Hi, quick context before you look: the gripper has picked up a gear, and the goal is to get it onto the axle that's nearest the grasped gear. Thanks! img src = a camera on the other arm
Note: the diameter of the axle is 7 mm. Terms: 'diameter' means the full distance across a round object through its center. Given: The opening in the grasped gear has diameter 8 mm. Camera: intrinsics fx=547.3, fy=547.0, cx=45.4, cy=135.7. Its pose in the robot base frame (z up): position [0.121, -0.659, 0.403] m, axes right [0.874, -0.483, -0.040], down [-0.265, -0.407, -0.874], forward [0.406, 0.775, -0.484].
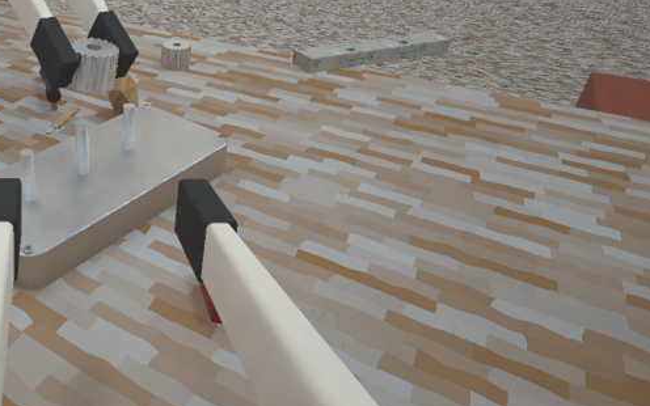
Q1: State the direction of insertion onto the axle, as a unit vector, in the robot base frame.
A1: [0.00, 0.00, -1.00]
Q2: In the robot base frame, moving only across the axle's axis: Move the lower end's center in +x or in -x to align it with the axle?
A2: -x
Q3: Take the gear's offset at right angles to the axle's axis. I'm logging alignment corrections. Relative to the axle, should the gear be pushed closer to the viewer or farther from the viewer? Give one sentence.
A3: It should be pushed closer to the viewer.
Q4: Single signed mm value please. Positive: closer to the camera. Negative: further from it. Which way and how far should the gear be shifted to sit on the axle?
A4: 4.3
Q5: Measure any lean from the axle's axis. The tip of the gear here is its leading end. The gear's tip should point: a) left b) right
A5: b
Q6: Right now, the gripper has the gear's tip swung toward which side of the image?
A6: Left
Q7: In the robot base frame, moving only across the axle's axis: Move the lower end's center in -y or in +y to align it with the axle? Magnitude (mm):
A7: 1.3 mm -y
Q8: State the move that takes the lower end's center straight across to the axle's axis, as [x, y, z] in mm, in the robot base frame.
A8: [-5.9, -1.3, 0.0]
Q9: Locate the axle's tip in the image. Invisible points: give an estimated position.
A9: (81, 127)
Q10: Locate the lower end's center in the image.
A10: (89, 83)
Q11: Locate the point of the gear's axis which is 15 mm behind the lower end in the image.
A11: (92, 56)
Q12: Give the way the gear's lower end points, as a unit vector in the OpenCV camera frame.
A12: [-0.08, 0.85, 0.53]
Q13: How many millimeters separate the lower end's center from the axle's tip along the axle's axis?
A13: 24.2 mm
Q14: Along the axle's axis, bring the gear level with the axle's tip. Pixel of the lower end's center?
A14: (89, 123)
